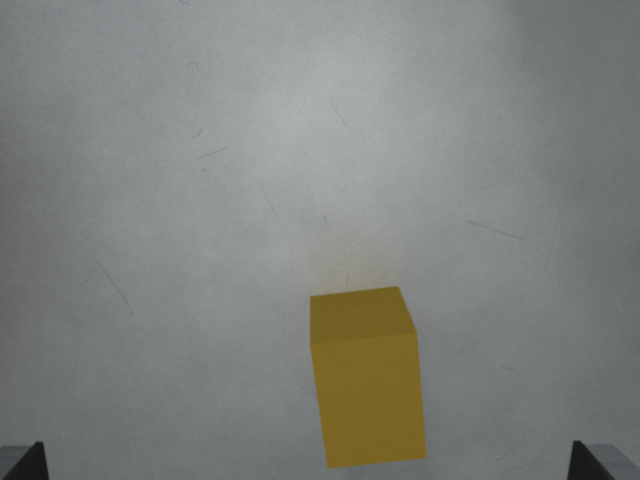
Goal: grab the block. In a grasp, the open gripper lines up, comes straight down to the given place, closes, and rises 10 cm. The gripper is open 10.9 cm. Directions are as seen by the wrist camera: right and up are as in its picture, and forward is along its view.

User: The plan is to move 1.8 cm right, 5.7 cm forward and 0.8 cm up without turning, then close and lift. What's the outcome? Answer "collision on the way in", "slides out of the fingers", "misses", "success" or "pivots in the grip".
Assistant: success
